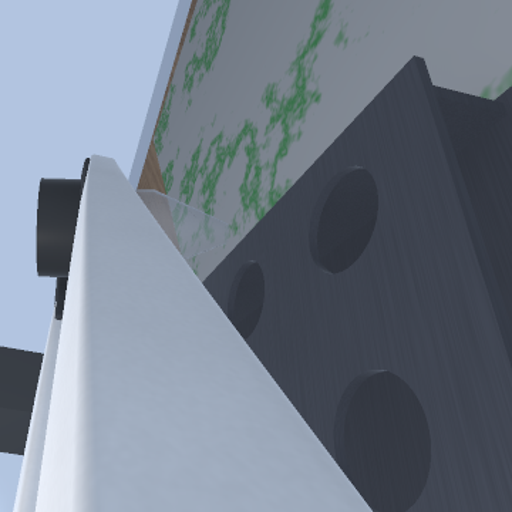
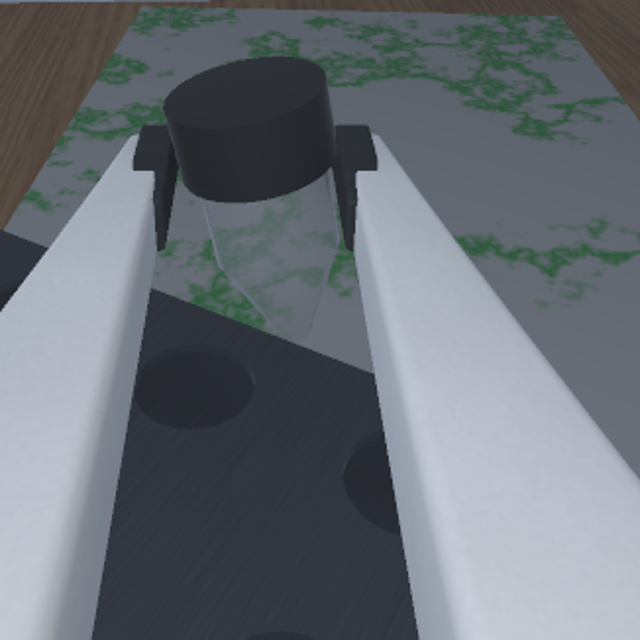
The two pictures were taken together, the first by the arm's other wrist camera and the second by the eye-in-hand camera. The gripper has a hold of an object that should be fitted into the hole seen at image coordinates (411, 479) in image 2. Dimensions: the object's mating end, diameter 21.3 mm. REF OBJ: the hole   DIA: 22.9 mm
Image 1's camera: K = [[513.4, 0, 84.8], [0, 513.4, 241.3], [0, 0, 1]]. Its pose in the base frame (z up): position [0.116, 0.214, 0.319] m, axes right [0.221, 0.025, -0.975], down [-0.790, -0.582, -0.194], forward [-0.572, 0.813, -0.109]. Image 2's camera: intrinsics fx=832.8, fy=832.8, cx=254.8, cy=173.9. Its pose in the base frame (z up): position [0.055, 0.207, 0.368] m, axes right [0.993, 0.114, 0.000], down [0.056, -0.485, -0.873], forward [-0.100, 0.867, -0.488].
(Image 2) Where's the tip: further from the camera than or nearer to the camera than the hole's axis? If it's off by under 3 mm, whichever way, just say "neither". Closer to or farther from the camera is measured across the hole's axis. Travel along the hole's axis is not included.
Further

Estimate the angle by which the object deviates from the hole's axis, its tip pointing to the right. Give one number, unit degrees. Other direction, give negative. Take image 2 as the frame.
11

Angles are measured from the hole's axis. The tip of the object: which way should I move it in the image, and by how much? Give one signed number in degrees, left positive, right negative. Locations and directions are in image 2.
11°

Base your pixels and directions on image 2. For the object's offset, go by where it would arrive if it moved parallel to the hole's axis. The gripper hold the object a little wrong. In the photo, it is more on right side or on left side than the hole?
Left side

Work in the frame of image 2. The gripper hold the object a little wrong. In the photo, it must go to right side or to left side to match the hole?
Right side
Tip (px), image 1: (226,233)
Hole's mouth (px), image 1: (340,219)
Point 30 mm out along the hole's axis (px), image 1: (203,190)
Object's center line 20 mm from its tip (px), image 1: (150,230)
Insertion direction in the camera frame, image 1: [0.97, 0.19, 0.11]
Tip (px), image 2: (296,331)
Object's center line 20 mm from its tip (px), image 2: (276,241)
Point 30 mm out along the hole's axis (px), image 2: (430,338)
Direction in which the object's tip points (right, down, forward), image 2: [0.19, 0.86, 0.48]
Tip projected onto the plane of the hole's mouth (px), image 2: (294,383)
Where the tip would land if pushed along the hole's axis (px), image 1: (271,242)
